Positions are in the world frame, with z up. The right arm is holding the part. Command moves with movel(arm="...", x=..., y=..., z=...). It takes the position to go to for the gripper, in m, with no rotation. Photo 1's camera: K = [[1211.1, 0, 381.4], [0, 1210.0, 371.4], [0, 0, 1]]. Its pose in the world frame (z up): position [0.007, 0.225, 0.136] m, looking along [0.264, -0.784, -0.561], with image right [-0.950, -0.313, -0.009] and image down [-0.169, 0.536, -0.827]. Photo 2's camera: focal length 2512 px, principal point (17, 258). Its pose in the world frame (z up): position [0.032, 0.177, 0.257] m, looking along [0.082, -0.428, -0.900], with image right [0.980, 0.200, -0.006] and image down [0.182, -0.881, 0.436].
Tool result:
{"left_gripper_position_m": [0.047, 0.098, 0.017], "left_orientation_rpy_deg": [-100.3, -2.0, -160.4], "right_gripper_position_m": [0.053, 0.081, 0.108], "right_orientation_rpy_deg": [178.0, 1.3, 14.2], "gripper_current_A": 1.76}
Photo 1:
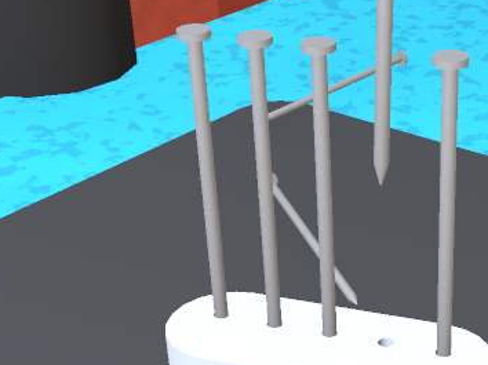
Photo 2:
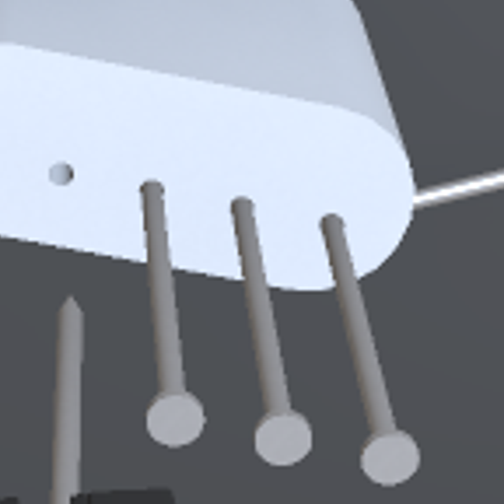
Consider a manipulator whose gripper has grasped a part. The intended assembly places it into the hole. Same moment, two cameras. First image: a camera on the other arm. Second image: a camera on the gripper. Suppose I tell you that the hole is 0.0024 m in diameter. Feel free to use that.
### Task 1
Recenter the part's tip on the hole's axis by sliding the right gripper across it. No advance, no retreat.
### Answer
movel(arm="right", x=0.052, y=0.081, z=0.108)
